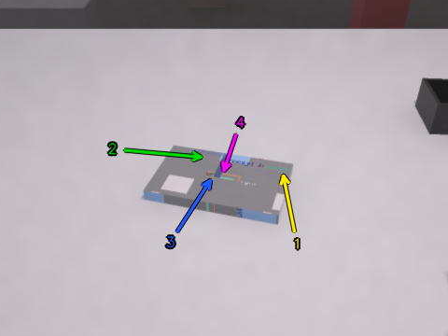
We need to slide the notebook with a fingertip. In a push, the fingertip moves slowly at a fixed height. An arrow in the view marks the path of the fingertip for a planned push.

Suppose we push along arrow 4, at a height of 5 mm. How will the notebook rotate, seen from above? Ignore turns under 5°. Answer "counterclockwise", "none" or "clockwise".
none
